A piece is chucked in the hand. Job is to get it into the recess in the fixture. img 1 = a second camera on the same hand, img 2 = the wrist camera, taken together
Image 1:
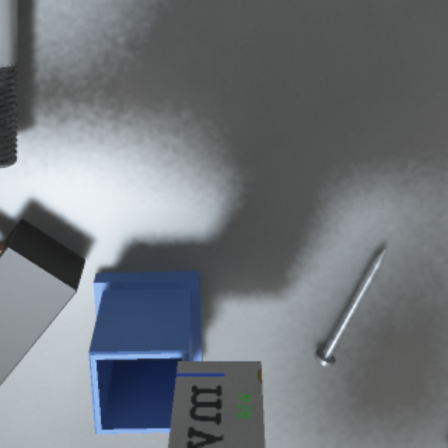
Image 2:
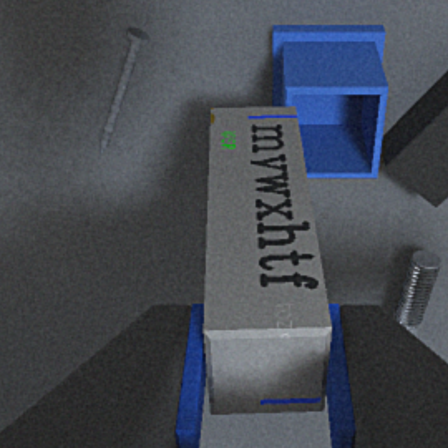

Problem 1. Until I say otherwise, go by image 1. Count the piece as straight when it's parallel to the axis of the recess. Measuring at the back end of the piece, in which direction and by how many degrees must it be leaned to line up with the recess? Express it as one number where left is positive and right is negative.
-2°

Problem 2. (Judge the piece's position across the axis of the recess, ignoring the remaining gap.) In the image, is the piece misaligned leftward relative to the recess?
No

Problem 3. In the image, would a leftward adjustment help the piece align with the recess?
Yes

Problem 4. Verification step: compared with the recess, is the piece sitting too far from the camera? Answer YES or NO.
NO
